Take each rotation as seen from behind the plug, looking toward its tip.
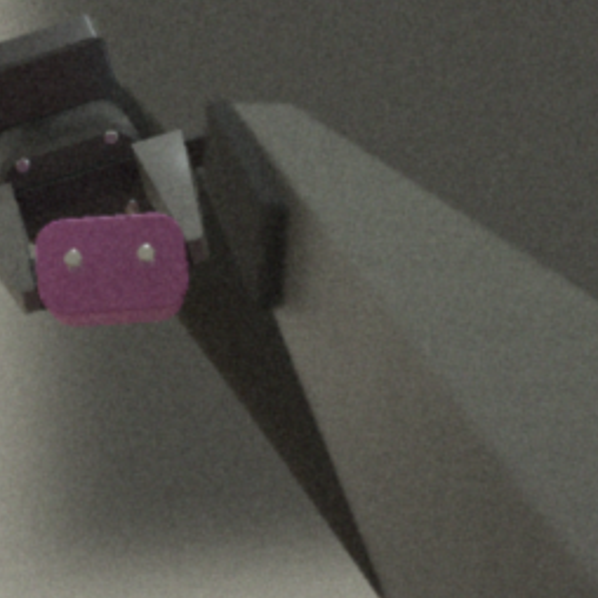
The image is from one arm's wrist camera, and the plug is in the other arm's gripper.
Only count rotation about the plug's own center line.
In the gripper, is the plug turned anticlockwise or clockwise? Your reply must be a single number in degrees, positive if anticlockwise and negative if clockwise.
13
